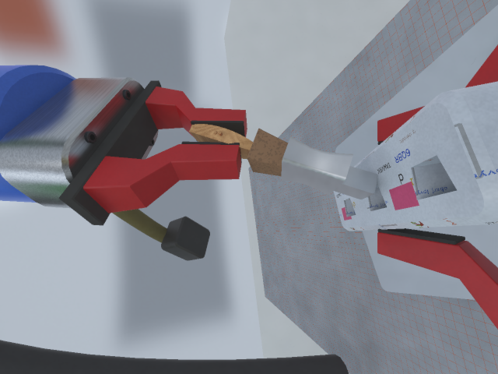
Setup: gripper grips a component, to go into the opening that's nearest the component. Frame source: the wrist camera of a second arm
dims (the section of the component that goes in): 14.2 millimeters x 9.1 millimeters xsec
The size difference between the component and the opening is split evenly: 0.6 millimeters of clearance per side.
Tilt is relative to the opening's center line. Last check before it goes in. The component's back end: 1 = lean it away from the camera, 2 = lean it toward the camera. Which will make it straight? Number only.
2
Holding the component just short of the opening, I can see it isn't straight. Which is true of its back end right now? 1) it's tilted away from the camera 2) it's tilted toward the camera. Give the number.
1
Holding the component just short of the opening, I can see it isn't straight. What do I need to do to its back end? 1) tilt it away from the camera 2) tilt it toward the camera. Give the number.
2
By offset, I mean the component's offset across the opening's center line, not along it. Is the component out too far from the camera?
No
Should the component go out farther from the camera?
Yes
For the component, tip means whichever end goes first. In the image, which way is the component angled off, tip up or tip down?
Tip down
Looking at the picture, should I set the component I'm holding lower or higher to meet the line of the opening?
lower
